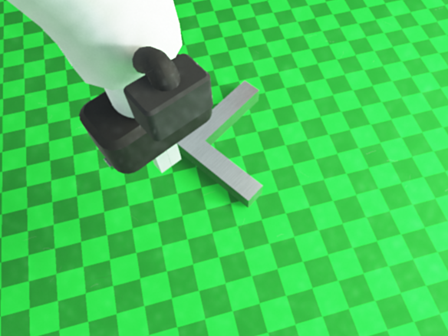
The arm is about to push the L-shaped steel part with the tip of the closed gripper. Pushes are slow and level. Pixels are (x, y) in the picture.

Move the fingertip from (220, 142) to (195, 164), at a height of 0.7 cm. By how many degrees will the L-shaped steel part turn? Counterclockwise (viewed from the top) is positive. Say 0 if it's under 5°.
0
